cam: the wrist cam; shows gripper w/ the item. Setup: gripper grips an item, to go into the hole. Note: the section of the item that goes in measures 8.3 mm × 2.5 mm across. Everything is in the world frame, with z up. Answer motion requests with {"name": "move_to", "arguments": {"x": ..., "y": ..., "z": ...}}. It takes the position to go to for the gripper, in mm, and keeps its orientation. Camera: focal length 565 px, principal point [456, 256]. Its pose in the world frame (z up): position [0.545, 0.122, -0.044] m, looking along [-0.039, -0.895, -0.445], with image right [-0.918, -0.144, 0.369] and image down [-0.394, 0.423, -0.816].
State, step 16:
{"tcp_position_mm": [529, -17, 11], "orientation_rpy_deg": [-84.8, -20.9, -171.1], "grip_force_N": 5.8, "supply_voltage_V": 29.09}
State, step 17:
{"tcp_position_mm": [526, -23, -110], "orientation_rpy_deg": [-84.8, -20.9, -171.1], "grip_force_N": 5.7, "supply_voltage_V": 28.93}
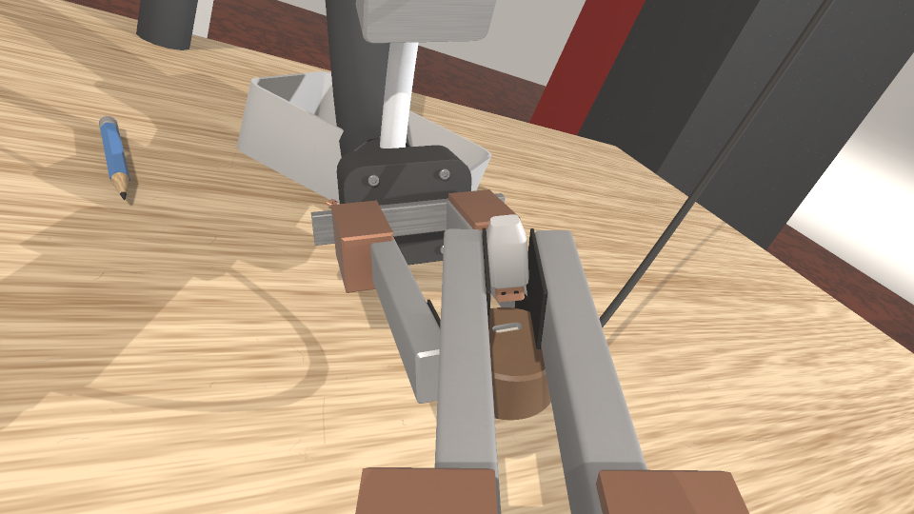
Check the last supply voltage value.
28.93 V

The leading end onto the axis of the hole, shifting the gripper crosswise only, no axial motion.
{"name": "move_to", "arguments": {"x": 525, "y": -17, "z": -111}}

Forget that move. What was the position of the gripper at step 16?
[529, -17, 11]

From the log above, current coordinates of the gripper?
[526, -23, -110]

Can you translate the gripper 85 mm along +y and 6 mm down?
{"name": "move_to", "arguments": {"x": 526, "y": 62, "z": -116}}
